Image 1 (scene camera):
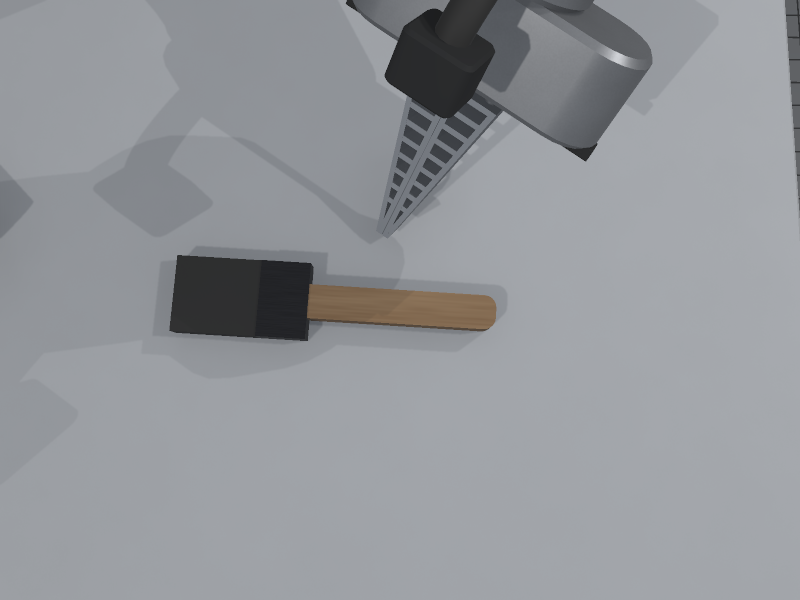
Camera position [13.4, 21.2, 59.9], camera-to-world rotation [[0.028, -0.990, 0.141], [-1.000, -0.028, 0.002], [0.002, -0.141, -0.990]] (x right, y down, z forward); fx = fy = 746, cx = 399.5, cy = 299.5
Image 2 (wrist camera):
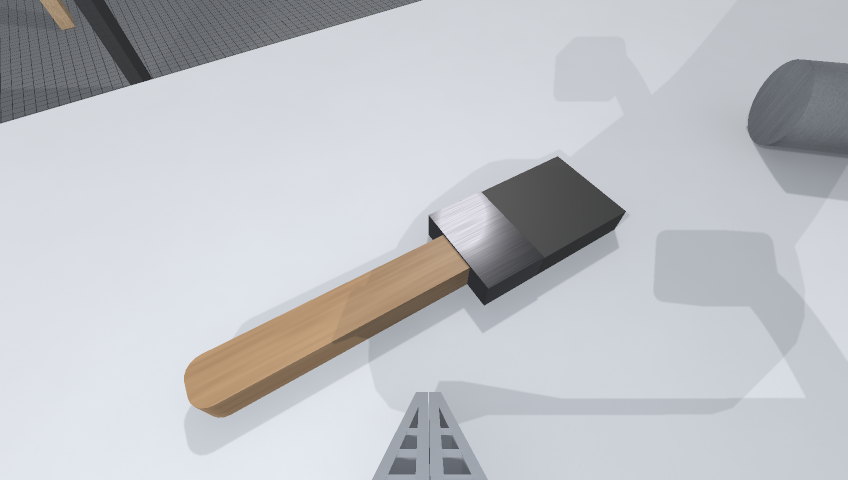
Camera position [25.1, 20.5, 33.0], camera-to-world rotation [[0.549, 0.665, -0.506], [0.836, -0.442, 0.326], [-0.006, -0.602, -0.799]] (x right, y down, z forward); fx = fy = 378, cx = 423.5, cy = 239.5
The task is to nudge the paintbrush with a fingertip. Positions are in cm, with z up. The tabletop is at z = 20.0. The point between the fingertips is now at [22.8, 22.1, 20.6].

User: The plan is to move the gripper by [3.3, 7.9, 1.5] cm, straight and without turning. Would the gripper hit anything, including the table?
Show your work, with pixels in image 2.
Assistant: Path of the gripper's tip: [428, 412] to [712, 343]
Height above the table: 0.6 cm to 2.1 cm
Nothing is in the way.
Answer: No.
